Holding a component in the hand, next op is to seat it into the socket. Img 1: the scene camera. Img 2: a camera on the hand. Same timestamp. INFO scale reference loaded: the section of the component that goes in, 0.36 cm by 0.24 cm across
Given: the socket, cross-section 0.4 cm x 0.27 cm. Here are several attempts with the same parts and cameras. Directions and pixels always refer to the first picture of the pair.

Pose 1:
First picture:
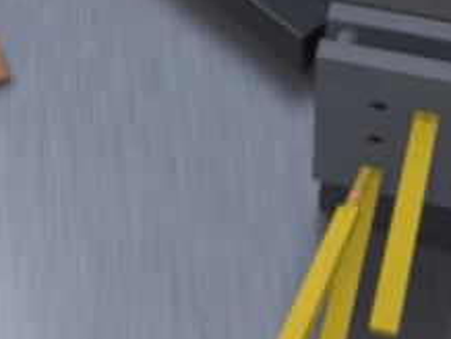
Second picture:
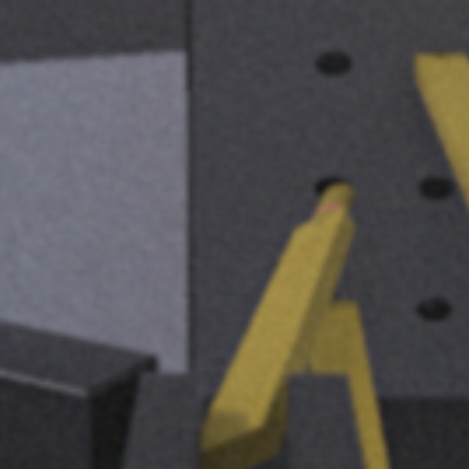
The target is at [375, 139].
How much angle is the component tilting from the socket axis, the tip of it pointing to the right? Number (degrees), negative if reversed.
9
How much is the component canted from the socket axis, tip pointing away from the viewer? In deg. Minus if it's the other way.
-1
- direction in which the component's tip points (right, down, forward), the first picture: [0.37, -0.75, 0.55]

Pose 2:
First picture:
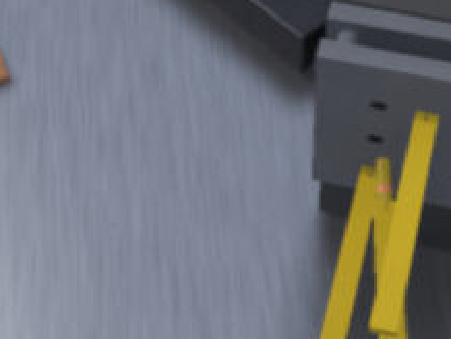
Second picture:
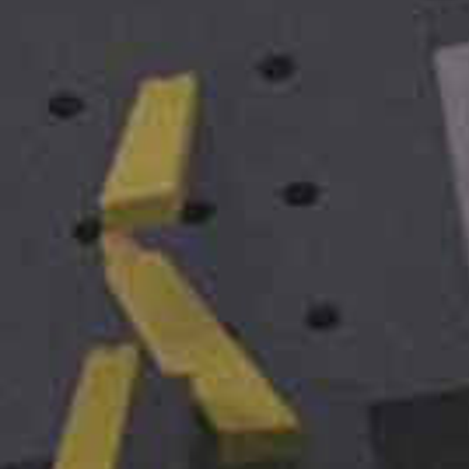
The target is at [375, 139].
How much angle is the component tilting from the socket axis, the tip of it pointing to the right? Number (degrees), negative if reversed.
-13
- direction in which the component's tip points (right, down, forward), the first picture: [-0.01, -0.81, 0.59]

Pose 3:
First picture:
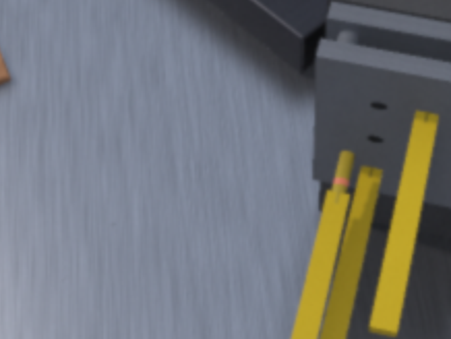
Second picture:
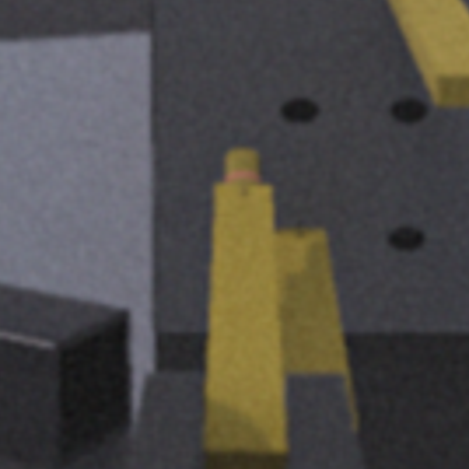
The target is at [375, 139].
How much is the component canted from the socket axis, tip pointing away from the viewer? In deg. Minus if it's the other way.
-4
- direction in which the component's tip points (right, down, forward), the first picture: [0.21, -0.83, 0.52]

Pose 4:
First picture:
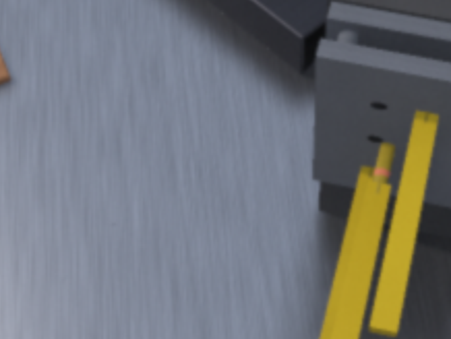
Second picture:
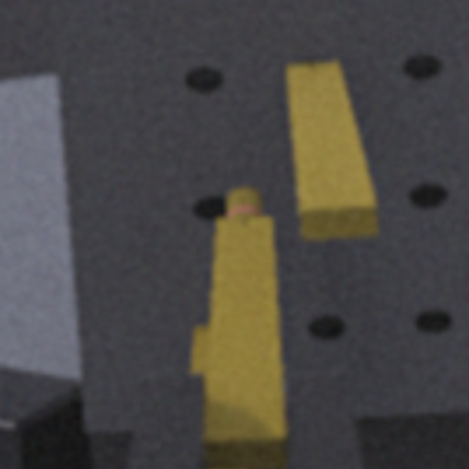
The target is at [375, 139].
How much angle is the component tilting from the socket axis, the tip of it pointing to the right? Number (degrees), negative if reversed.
0
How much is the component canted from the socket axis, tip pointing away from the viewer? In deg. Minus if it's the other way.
0
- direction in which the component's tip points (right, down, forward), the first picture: [0.22, -0.78, 0.58]

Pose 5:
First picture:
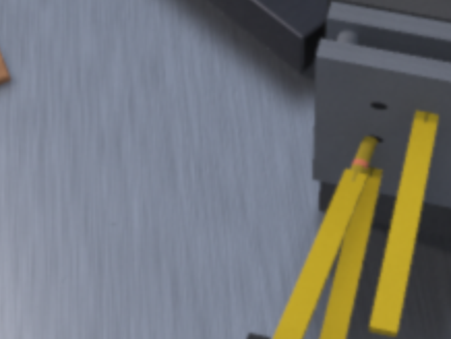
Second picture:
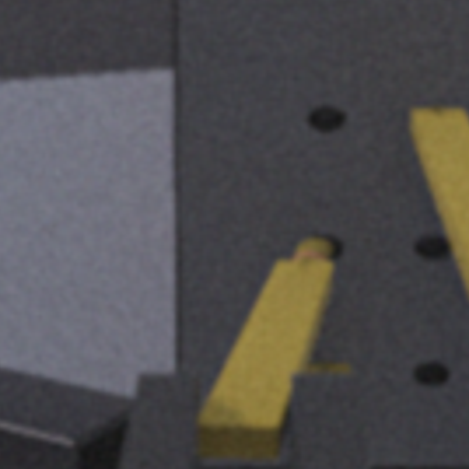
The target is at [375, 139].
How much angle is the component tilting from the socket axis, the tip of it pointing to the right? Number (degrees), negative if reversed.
7
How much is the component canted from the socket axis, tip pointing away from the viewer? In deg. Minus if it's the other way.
5
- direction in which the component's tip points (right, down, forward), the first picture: [0.33, -0.70, 0.64]
